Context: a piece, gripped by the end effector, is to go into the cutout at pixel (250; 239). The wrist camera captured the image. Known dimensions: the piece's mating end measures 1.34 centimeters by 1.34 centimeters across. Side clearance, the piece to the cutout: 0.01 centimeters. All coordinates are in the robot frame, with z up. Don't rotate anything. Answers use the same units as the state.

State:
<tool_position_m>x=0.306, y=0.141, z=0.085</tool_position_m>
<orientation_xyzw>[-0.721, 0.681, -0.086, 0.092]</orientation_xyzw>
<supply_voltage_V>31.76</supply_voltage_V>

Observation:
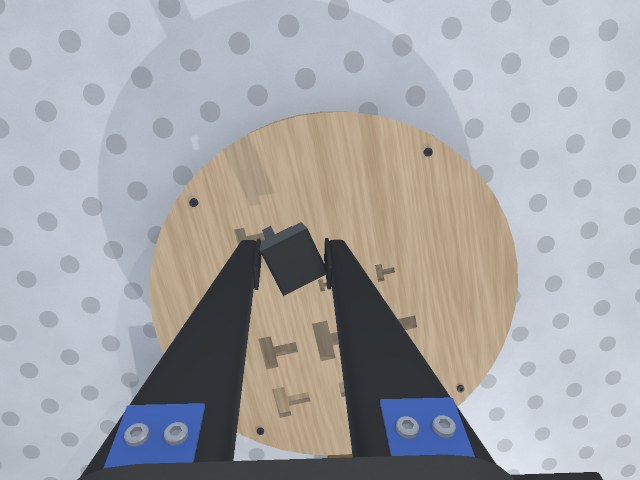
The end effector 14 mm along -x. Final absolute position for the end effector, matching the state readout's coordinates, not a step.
x=0.292, y=0.141, z=0.085
